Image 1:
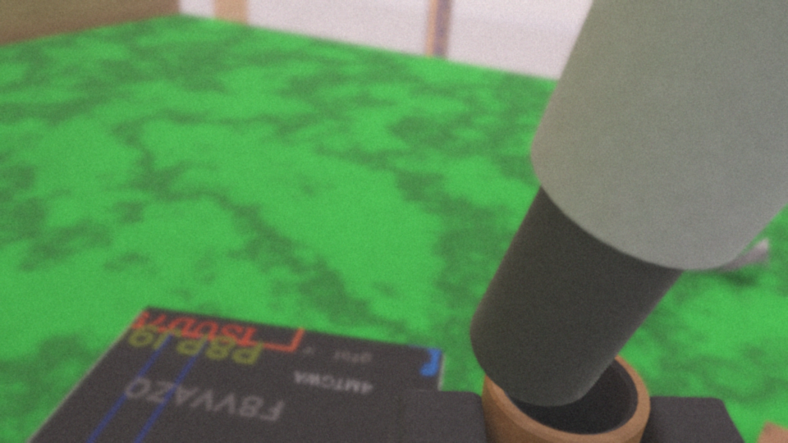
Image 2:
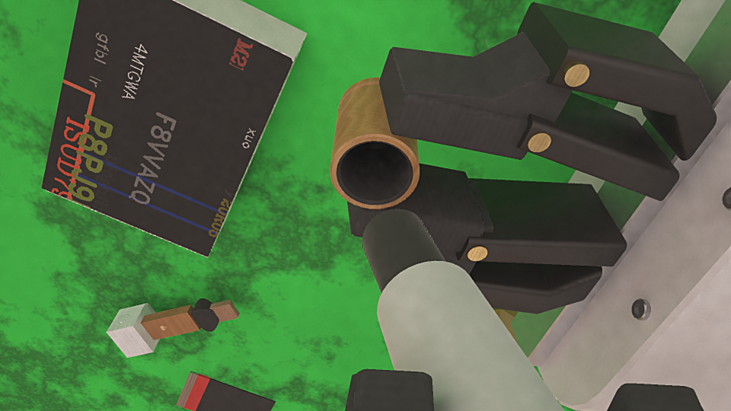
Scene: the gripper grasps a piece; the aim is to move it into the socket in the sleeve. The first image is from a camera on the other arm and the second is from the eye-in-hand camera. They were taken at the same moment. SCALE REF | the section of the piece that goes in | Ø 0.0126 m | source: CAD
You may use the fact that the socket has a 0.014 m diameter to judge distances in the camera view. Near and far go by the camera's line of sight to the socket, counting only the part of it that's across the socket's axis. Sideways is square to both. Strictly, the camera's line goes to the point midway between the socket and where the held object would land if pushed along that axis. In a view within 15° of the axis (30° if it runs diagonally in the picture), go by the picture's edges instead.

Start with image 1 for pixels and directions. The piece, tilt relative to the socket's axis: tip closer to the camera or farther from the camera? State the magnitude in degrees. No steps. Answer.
farther, 8 deg
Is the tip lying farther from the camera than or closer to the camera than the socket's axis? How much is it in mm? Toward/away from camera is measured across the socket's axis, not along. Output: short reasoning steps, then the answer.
Image 1: tip at [530, 350], socket at [566, 380]
Image 2: tip at [392, 235], socket at [374, 174]
Let g be the gap along the axis, d the offset away from image 1's camera, and s the offset to the right in image 1
s ≈ -4.2 mm
In image 1 it looks 1.7 mm out along the axis: 0.75 g + 0.66 d + 0.02 s = 1.7
In image 2 it looks 11.9 mm out along the axis: 0.55 g - 0.49 d - 0.68 s = 11.9
Solving: g = 9.4 mm, d = -7.9 mm
So: closer, 7.9 mm
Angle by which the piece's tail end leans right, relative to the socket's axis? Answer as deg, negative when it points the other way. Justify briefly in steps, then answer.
Tip at [530, 350]
30 mm back along its center line: [700, 86]
If it were straight, that would be at [598, 37]
The difference has a component of 110.2 px right
At about 15.18 px/mm, that's 110.2 / 15.18 = 7.3 mm
Its tail end leans asin(7.3 / 30) = 14° that way, so its tip points left
So: +14
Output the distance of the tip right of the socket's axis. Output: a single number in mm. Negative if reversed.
-4.2
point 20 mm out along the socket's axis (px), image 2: [372, 237]
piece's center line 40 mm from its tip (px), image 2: [467, 385]
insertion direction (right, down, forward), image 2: [0.03, -0.59, 0.81]
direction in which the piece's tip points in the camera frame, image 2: [-0.22, -0.48, 0.85]
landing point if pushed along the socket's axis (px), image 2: [392, 207]
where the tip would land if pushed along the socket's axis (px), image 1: [515, 419]
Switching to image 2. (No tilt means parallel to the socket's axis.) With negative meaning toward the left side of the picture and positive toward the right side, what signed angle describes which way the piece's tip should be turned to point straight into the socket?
+15°
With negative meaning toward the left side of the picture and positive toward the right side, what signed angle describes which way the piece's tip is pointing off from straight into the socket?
-15°
